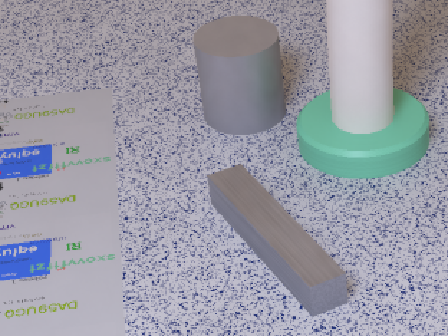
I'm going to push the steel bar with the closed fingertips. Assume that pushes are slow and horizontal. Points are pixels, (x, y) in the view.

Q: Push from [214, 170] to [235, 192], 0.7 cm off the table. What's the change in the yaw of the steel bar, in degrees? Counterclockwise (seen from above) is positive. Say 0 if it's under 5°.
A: 0
